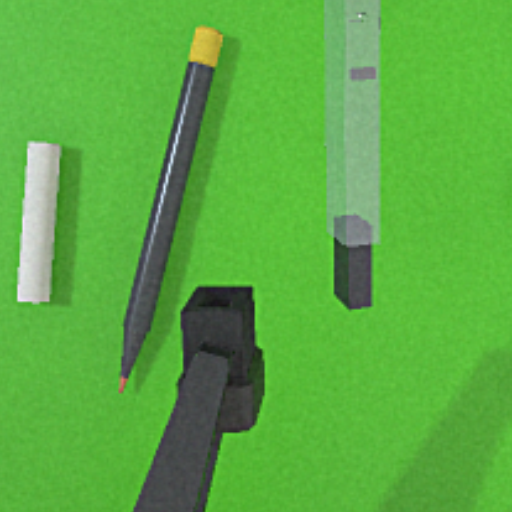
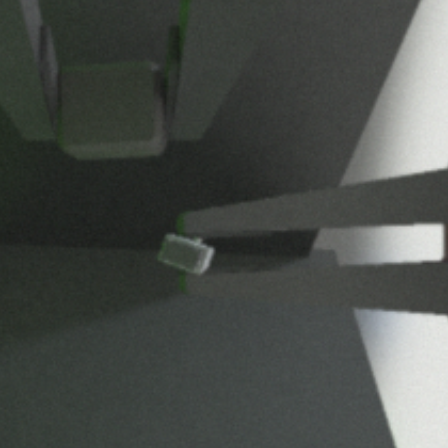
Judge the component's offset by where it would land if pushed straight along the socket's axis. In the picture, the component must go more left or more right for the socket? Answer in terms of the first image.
More left
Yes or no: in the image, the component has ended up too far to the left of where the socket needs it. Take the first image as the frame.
No
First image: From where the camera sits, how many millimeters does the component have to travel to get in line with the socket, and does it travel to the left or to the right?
24.7 mm, to the left
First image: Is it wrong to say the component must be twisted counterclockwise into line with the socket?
Yes
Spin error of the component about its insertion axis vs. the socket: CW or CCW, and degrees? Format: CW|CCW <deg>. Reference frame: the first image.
CCW 22
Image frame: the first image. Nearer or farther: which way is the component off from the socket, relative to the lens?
Nearer
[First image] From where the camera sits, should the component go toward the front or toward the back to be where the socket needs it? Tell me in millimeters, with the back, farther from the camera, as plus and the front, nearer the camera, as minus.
+13.3 mm
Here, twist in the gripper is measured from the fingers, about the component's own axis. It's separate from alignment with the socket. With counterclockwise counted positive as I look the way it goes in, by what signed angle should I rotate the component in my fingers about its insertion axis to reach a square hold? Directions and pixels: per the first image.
-22°
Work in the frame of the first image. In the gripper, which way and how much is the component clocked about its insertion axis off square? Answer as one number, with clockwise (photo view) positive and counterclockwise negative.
-22°
